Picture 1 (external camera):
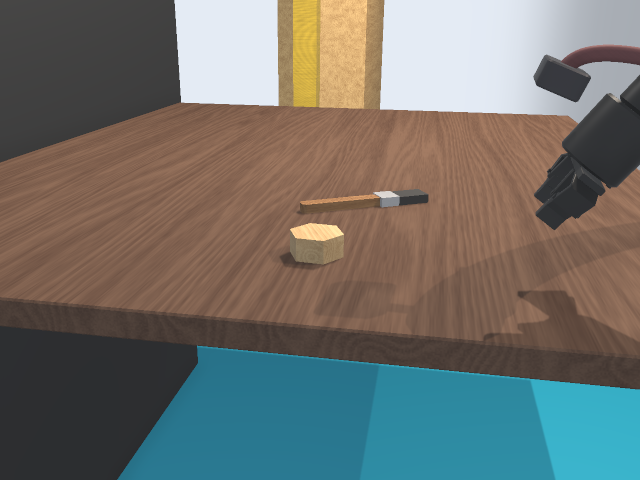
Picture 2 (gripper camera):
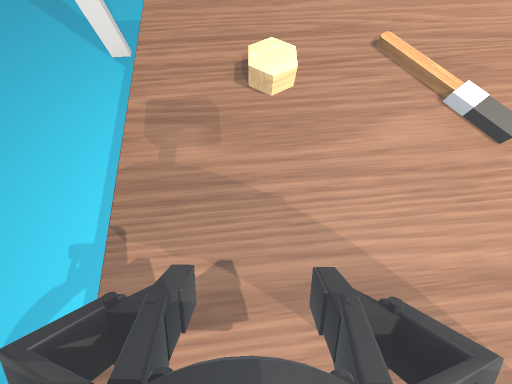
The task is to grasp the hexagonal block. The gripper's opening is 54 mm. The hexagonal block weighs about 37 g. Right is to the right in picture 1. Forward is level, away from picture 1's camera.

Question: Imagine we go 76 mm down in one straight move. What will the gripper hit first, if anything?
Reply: The table
